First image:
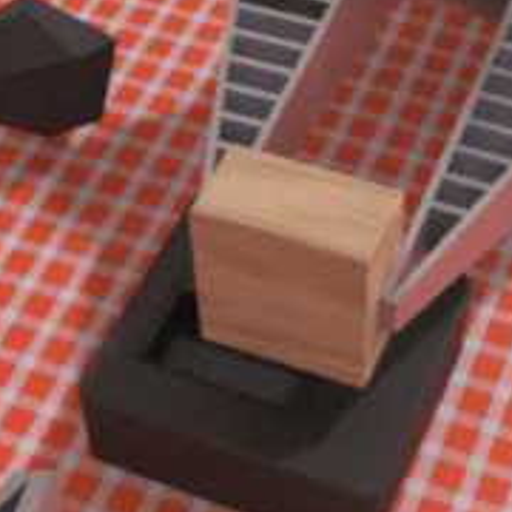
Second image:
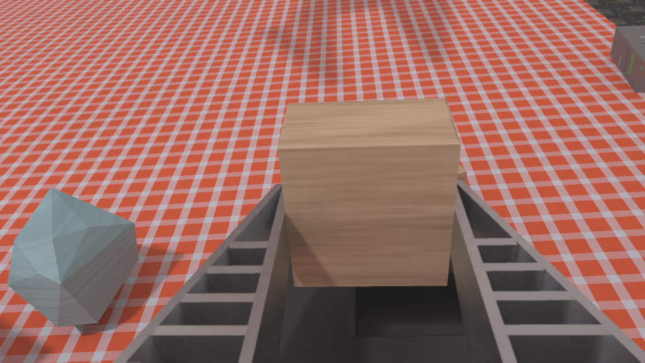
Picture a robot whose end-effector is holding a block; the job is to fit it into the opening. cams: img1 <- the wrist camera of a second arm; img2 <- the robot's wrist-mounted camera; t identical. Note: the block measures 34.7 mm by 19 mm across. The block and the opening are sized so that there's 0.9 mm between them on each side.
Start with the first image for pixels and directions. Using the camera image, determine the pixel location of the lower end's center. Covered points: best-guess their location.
[300, 329]
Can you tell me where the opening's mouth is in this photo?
[239, 344]
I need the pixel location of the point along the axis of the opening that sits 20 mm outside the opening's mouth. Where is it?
[237, 283]
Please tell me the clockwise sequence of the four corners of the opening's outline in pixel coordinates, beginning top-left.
[182, 283], [337, 335], [300, 409], [140, 353]
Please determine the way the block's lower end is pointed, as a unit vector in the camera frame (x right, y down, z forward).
[0.03, 0.55, 0.84]
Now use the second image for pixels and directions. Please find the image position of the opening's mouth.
[426, 297]
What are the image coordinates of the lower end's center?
[368, 259]
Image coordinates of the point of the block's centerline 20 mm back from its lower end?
[368, 192]
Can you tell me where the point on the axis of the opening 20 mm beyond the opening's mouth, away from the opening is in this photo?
[428, 236]
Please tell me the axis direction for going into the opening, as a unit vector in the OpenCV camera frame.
[0.09, 0.82, 0.56]
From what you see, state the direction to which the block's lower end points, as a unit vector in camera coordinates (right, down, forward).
[0.06, 0.82, 0.56]
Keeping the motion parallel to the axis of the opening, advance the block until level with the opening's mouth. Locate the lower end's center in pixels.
[371, 296]
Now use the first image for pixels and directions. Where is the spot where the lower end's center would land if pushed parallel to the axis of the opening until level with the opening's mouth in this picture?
[299, 367]
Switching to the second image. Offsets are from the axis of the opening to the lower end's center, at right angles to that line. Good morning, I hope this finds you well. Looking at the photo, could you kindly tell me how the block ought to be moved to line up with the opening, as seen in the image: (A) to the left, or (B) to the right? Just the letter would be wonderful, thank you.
B
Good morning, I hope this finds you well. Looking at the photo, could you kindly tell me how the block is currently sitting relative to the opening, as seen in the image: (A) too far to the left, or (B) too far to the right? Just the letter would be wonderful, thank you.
A
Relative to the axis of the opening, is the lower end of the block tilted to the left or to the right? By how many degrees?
2 degrees left
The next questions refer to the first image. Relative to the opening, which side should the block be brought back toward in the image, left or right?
Left
